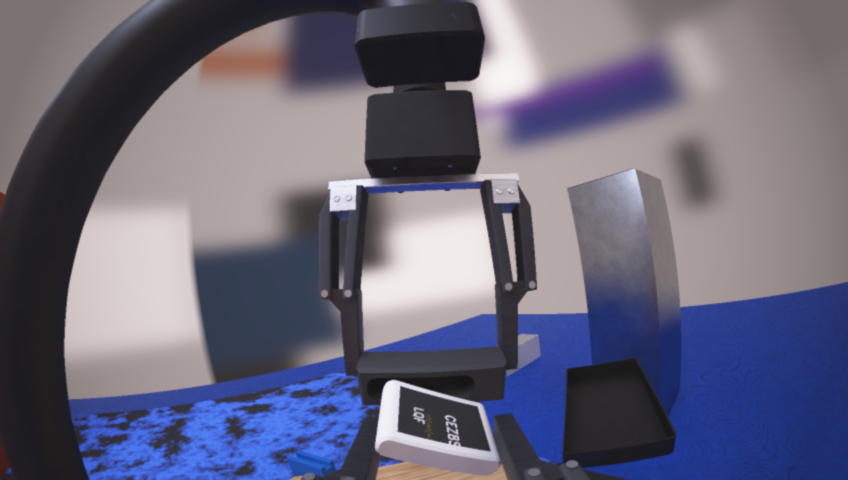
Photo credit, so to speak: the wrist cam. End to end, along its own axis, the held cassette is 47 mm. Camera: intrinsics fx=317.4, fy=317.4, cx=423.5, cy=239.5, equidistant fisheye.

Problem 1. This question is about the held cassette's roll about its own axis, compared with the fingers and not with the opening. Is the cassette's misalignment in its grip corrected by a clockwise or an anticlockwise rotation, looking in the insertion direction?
Anticlockwise
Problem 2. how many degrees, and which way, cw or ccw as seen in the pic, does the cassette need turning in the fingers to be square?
24° ccw
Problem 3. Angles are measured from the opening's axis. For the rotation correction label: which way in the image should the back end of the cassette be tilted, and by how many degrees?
Left, 2°
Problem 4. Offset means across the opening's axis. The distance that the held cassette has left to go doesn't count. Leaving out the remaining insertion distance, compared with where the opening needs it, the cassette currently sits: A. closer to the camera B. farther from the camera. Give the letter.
B
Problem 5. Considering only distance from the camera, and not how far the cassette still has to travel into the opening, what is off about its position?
It is too far from the camera
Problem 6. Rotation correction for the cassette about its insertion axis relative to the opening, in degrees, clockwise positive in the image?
-24
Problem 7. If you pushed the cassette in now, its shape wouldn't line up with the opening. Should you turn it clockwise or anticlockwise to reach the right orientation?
Turn it anticlockwise.
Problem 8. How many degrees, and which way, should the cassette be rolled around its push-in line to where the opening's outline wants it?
24° counterclockwise.
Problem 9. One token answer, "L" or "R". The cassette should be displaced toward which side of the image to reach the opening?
L
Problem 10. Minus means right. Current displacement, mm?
-7.9 mm
